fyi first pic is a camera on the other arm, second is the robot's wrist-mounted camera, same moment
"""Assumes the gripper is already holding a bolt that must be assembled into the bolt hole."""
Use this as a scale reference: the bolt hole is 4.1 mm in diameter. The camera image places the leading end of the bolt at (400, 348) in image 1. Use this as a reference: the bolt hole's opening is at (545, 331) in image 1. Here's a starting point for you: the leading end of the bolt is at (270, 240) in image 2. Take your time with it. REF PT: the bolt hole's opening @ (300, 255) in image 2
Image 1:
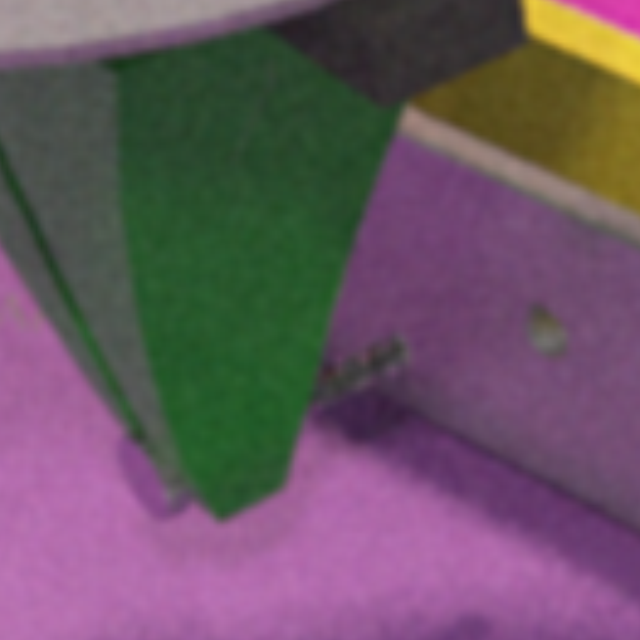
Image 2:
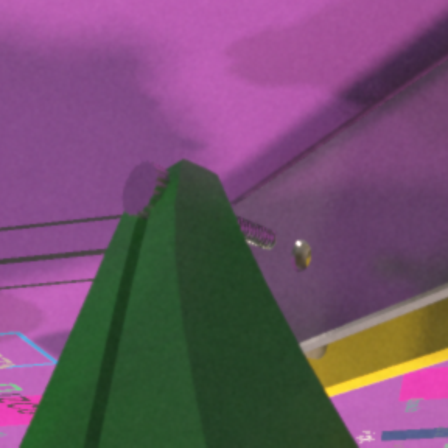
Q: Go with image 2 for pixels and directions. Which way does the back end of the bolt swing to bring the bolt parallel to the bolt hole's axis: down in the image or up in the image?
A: Down
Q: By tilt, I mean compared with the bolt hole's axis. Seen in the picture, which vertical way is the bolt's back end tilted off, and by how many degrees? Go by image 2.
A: Up, 6°
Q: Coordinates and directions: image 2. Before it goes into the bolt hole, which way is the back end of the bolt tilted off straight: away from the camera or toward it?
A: The back end is tilted 8° toward the camera.
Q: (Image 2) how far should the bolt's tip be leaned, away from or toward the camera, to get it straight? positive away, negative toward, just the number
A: -8°
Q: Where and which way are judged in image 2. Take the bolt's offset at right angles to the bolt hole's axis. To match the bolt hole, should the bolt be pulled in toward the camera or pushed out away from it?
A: Pushed out
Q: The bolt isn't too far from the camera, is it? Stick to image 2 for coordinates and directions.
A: No, it isn't.
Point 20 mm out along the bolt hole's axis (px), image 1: (363, 451)
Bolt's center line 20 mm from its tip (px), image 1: (183, 459)
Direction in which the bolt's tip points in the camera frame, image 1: [0.75, -0.46, 0.48]
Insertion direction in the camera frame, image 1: [0.63, -0.51, 0.59]
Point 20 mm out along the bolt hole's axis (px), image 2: (190, 230)
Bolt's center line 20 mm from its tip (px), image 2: (161, 196)
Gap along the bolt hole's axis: 10.3 mm
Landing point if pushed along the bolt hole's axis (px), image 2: (325, 253)
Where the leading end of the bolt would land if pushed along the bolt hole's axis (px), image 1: (492, 289)
